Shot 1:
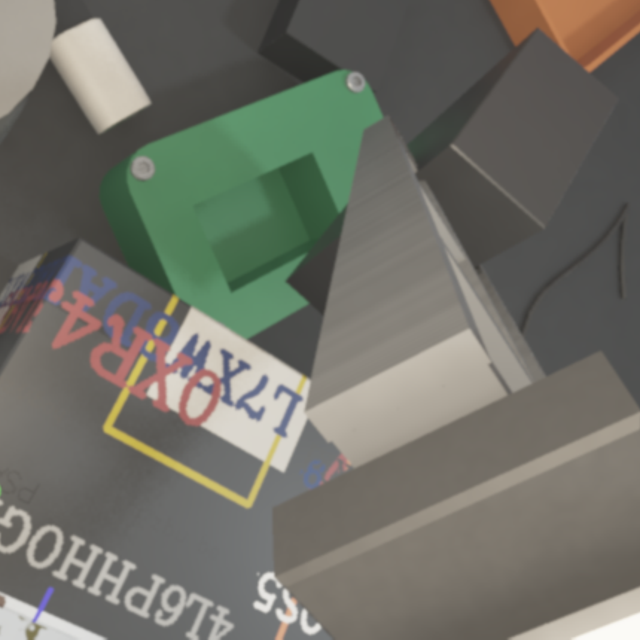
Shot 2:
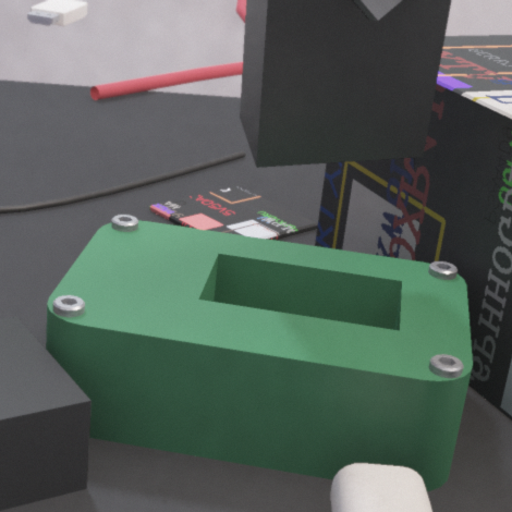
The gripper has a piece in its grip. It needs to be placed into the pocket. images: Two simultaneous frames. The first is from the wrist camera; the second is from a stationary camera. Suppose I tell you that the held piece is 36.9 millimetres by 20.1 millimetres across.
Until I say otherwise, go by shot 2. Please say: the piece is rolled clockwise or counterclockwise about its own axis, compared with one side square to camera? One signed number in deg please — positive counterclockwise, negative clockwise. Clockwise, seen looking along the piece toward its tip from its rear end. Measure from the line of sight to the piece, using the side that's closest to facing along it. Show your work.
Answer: Across its tip, its midline runs from (247, 142) to (409, 133)
Square to the camera, that would run from (246, 129) to (413, 146)
So it's rolled about 17° counterclockwise
=> 17

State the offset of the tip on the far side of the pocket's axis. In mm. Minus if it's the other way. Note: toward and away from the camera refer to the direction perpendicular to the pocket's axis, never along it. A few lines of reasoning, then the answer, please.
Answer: Shot 2: tip at (329, 137), pocket at (304, 289)
Shot 1: tip at (354, 257), pocket at (273, 219)
Let g be the gap along the axis, d the offset away from shot 2's camera, and s the offset to the right in shot 2
s ≈ 1.0 mm
In shot 2 it looks 34.2 mm out along the axis: 0.91 g + 0.42 d = 34.2
In shot 1 it looks 14.9 mm across the axis (down is positive): 0.98 d + 0.19 s = 14.9
Solving: g = 30.7 mm, d = 15.0 mm
=> 15.0

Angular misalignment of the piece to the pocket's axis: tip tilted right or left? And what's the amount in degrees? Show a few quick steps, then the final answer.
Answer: Tip at (329, 137)
30 mm back along its center line: (344, 13)
If it were straight, that would be at (348, 1)
The difference has a component of 2.8 px left
At about 4.84 px/mm, that's 2.8 / 4.84 = 0.6 mm
Its rear end leans asin(0.6 / 30) = 1° that way, so its tip points right
=> right, 1°

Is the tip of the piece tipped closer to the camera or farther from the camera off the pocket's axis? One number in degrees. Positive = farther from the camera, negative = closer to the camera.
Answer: 15

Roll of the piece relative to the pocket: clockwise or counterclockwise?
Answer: counterclockwise

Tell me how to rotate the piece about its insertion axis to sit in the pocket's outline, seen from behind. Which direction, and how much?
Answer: Clockwise, 20 degrees
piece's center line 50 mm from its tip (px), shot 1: (470, 172)
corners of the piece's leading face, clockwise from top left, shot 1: (361, 185), (418, 236), (347, 338), (284, 281)
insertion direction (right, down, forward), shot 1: [-0.45, 0.17, 0.88]
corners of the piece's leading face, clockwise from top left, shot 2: (239, 118), (397, 109), (422, 157), (256, 168)
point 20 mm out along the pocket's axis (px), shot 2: (315, 205)
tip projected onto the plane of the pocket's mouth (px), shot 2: (311, 264)
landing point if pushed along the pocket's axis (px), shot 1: (293, 268)

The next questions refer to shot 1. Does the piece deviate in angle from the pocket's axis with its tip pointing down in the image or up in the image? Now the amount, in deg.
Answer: down, 15°

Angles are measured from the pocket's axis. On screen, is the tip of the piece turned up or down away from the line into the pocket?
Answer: down
